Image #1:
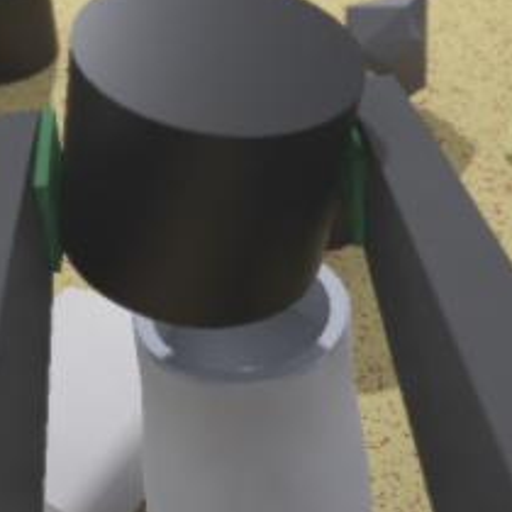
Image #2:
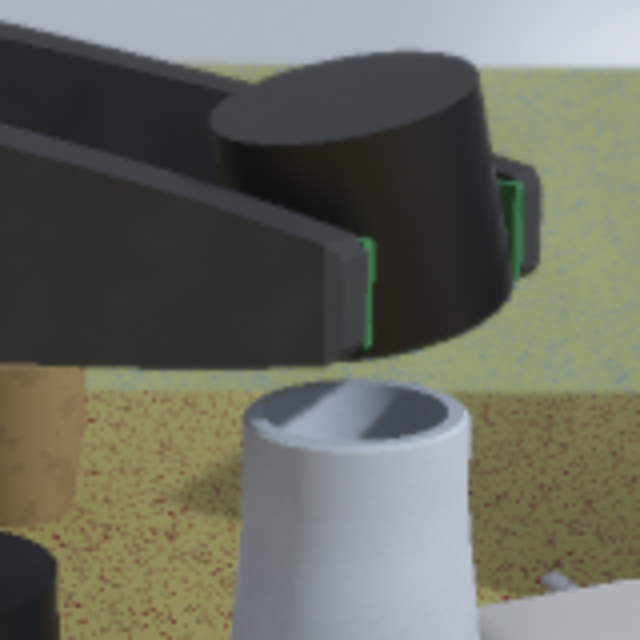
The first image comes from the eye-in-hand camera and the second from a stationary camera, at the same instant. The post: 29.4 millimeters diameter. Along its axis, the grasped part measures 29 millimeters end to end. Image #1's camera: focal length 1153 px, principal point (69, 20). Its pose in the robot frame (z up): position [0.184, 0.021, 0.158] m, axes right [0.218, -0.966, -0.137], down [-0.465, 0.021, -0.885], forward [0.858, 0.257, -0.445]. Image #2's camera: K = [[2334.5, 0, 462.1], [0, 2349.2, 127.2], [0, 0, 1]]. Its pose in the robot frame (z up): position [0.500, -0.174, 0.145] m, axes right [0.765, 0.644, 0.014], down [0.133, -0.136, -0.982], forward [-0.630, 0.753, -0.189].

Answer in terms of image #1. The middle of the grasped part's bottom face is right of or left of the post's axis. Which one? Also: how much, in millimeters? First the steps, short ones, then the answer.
Lower end at (188, 230), post at (239, 305)
Gap along the axis ≈ 12.9 mm
Pushed straight on, it lands at (197, 306)
Its miss has a component of 41.9 px left
Scale that way ≈ 7.45 px/mm
Offset = 41.9 / 7.45 = 5.6 mm
Answer: 5.6 mm left
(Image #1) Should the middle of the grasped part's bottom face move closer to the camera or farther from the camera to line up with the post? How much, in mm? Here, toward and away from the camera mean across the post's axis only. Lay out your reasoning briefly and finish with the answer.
Image #1: lower end at (188, 230), post at (239, 305)
Image #2: lower end at (383, 305), post at (356, 411)
Let g be the gap along the axis, d the offset away from image #1's camera, and s the offset to the right in image #1
s ≈ -5.6 mm
In image #1 it looks 9.9 mm out along the axis: 0.75 g + 0.66 d + 0.02 s = 9.9
In image #2 it looks 13.6 mm out along the axis: 0.95 g - 0.16 d - 0.26 s = 13.6
Solving: g = 12.9 mm, d = 0.5 mm
Answer: 0.5 mm closer
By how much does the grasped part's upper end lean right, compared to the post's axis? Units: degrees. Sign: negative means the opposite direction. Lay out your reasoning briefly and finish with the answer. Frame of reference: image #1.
Lower end at (188, 230)
20 mm back along its center line: (207, 106)
If it were straight, that would be at (174, 99)
The difference has a component of 33.0 px right
At about 8.24 px/mm, that's 33.0 / 8.24 = 4.0 mm
Its upper end leans asin(4.0 / 20) = 12° that way, so its lower end points left
Answer: 12
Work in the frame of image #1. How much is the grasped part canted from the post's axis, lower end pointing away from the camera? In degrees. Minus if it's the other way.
5
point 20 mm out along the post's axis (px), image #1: (228, 183)
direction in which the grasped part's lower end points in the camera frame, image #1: [-0.06, 0.85, 0.53]
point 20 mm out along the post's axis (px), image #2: (357, 260)
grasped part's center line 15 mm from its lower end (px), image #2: (363, 197)
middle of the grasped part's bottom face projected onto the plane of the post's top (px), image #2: (382, 400)
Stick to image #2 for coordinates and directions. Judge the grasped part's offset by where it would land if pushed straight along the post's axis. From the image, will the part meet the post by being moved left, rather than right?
Yes
